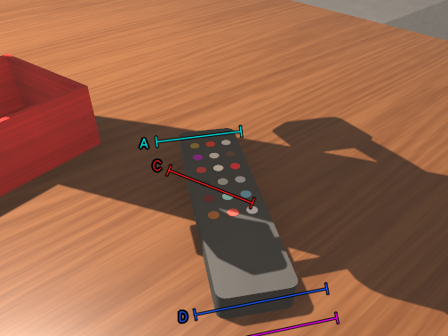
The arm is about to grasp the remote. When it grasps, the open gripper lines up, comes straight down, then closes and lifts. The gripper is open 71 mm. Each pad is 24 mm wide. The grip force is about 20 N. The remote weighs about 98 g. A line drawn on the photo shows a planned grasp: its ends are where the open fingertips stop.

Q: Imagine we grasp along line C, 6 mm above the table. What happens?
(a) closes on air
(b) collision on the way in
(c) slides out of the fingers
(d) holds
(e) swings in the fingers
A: b
